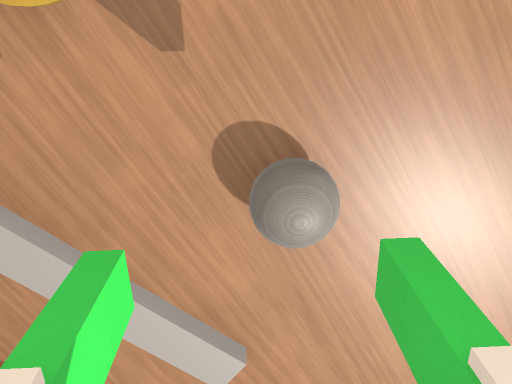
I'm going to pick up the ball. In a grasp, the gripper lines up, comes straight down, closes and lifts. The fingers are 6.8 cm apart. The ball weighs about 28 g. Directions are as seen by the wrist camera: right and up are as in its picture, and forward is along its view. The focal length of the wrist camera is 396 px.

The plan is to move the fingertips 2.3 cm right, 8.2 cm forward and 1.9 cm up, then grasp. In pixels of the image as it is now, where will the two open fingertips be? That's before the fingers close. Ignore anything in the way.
[231, 201] and [372, 195]

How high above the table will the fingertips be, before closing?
2.7 cm

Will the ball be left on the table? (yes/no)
no
